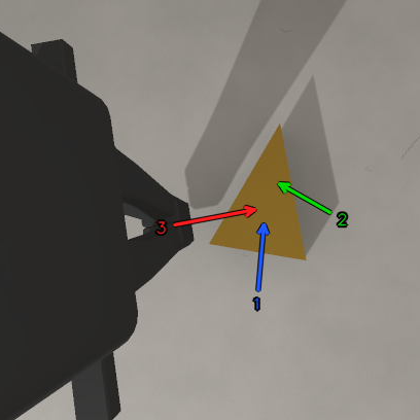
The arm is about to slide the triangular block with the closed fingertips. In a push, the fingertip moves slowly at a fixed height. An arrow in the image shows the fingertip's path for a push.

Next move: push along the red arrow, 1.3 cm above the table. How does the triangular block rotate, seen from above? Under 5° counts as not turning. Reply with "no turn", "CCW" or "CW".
CCW
